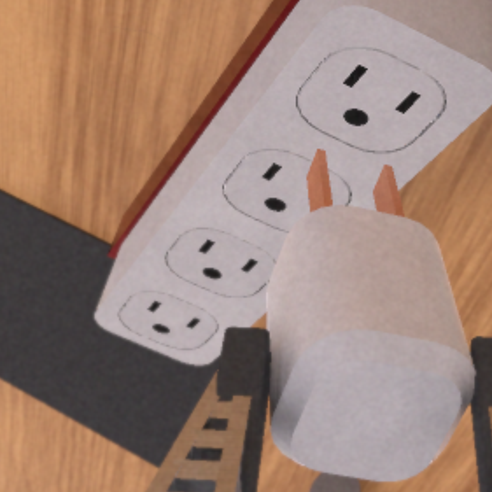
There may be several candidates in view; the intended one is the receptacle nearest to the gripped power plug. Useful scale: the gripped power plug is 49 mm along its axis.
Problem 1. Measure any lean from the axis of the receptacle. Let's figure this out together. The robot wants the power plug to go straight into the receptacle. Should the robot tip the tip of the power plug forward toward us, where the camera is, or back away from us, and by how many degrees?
Forward toward us, 17 degrees.
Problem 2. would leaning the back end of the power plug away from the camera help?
yes
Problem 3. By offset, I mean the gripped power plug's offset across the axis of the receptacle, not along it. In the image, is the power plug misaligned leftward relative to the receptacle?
Yes
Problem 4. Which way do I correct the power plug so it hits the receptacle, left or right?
right
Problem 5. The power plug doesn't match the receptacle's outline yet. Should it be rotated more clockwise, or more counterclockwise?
It should be rotated more clockwise.
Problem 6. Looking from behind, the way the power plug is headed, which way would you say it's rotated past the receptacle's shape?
Counterclockwise.
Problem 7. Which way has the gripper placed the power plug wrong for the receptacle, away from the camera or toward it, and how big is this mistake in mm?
Toward the camera, 6.6 mm.
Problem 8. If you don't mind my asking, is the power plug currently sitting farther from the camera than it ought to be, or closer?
closer
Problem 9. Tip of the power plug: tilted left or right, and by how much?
Left by 12°
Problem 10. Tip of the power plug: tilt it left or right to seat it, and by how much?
Right by 12°
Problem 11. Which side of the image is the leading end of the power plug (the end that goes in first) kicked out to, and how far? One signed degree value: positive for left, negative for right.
12°
